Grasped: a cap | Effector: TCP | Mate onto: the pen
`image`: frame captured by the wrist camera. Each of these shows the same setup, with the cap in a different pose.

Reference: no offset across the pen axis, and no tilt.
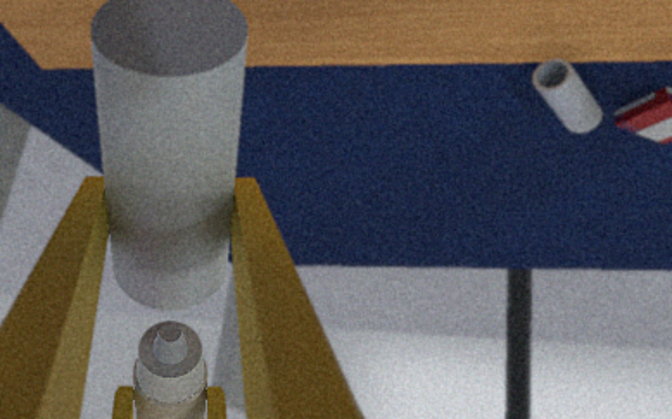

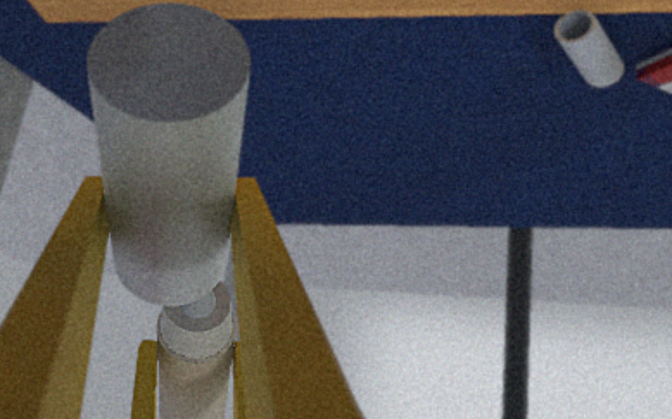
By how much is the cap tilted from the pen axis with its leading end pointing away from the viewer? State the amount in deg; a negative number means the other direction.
6
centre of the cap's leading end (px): (170, 254)
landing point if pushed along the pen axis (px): (170, 281)
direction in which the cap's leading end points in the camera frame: [-0.01, 0.59, 0.80]

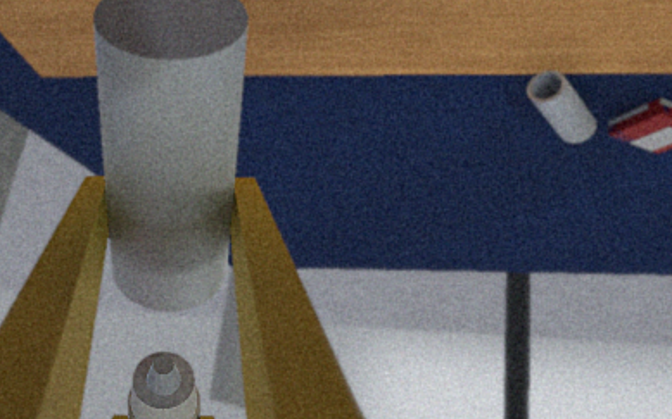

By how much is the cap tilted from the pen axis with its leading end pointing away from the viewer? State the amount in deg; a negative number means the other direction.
-4
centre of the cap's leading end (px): (169, 265)
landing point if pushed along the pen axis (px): (169, 355)
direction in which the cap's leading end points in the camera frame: [-0.02, 0.75, 0.66]

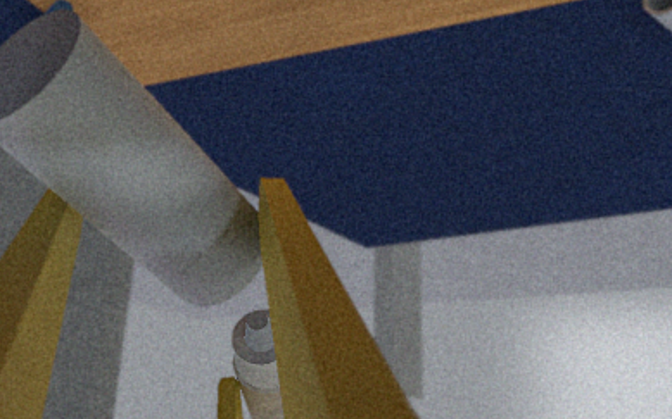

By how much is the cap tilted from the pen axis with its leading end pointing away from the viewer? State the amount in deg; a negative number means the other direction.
-4
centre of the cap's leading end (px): (219, 255)
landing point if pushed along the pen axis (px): (246, 341)
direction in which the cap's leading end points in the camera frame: [0.55, 0.59, 0.59]

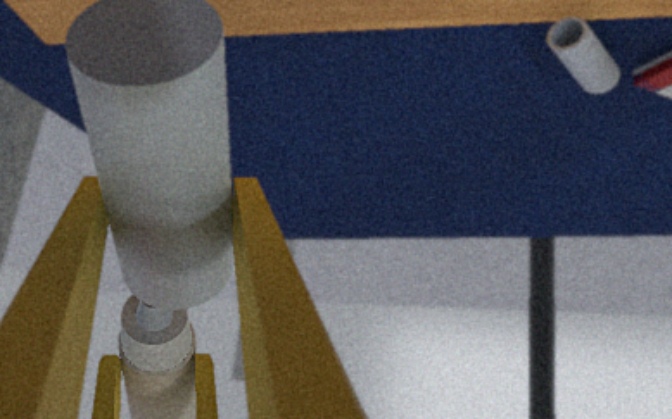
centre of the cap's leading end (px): (177, 261)
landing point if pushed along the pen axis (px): (179, 299)
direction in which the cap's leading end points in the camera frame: [0.08, 0.68, 0.73]

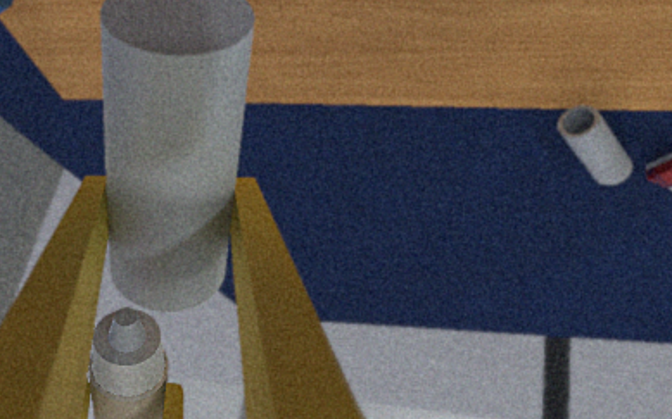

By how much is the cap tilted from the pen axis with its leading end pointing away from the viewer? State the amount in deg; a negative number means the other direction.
0
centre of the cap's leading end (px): (167, 266)
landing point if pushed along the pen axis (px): (167, 314)
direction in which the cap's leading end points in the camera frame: [-0.04, 0.76, 0.65]

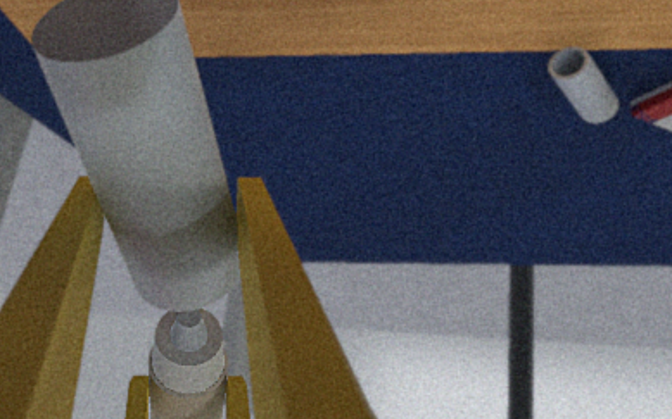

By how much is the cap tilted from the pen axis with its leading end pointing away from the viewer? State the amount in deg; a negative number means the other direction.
-5
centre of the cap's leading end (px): (189, 265)
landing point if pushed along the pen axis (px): (188, 307)
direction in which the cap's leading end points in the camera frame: [0.22, 0.75, 0.63]

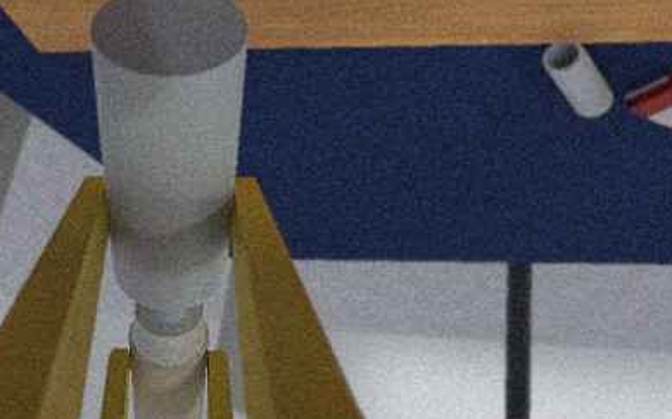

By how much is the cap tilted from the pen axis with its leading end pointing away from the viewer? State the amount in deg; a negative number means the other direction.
0
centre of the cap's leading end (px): (169, 262)
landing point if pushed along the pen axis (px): (169, 287)
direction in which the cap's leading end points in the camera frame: [-0.01, 0.71, 0.71]
